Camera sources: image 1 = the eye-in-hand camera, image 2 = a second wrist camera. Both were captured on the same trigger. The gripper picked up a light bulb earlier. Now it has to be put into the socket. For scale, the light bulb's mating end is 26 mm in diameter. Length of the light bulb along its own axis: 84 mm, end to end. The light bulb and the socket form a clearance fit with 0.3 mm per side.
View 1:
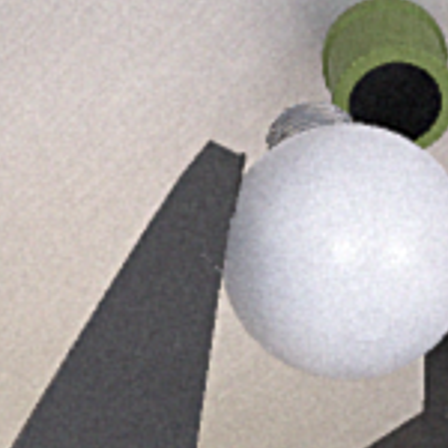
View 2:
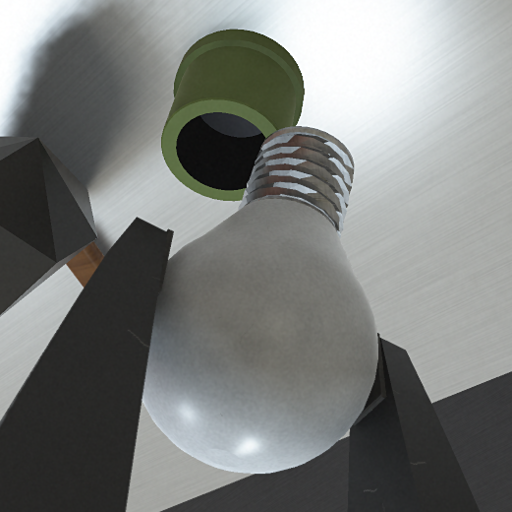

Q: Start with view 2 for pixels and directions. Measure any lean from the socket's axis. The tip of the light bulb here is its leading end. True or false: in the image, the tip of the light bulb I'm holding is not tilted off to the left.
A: True

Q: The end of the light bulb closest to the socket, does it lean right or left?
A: It leans right.

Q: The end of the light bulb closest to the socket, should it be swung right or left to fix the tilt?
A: It should be swung left.

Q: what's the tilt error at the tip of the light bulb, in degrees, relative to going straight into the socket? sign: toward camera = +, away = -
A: +8°

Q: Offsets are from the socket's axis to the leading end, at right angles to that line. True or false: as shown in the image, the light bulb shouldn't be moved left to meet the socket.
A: False

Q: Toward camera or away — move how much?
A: 10.1 mm away from the camera.

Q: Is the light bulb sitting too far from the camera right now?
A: No
